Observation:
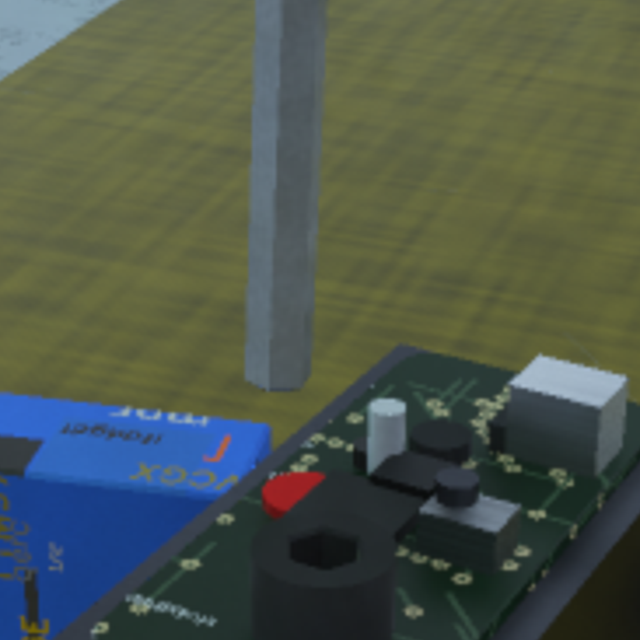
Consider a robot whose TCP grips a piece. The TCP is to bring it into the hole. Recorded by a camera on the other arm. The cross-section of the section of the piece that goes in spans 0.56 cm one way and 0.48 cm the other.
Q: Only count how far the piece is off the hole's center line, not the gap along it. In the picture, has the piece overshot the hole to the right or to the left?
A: It has overshot to the left.
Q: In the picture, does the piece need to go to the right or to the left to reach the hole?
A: It needs to go to the right.
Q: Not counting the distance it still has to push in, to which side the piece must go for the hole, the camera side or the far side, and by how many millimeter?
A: To the camera side, 7 mm.
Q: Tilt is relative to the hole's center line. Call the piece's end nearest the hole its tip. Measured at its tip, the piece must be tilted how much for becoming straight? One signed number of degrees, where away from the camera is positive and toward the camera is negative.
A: +2°
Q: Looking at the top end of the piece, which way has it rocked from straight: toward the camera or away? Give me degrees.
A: Away from the camera, 2°
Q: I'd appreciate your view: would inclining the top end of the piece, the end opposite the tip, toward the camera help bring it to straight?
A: Yes
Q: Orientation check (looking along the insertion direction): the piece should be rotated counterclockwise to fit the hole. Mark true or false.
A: True
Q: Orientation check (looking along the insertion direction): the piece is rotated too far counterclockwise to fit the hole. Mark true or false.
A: False
